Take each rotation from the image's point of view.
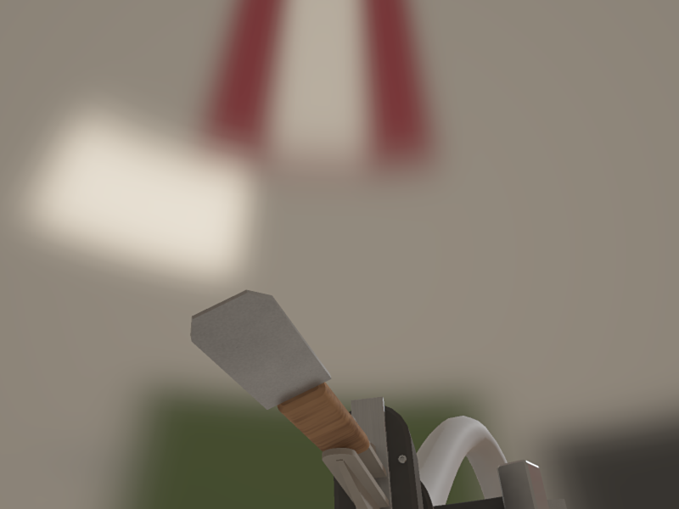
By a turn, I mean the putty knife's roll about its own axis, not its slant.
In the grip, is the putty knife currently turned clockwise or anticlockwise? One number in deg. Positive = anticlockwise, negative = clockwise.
19
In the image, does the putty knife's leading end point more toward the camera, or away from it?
Toward
